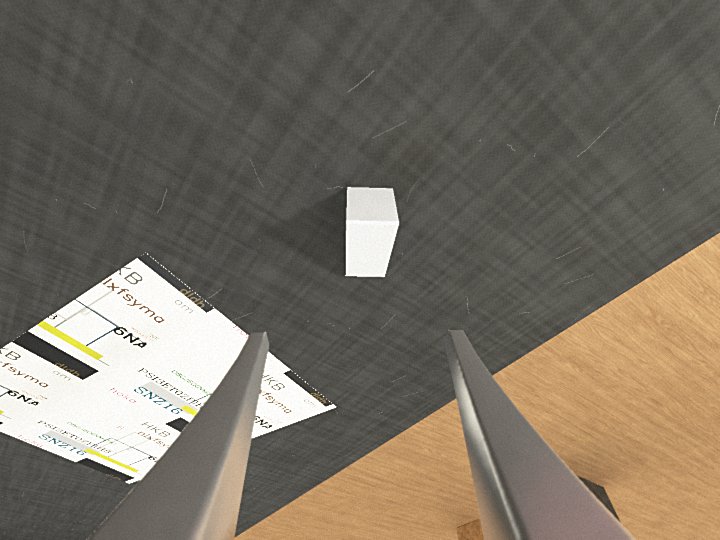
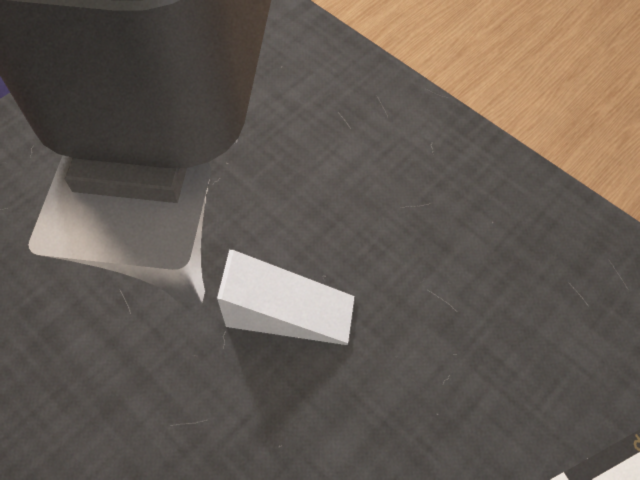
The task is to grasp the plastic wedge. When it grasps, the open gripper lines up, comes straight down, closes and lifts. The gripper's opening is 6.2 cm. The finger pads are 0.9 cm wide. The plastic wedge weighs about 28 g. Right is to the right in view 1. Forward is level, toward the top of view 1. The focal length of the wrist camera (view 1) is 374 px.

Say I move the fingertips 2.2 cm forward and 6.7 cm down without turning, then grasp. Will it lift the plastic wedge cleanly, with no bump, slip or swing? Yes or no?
No

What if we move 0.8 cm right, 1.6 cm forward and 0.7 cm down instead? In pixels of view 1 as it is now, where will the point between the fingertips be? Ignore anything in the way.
[380, 290]

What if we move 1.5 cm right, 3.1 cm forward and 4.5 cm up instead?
[432, 404]

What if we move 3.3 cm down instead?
[356, 276]

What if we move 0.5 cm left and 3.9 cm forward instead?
[338, 244]

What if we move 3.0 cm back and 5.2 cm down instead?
[356, 297]

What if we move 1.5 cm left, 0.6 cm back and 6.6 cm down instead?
[326, 244]

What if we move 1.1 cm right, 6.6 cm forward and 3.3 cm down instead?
[391, 109]
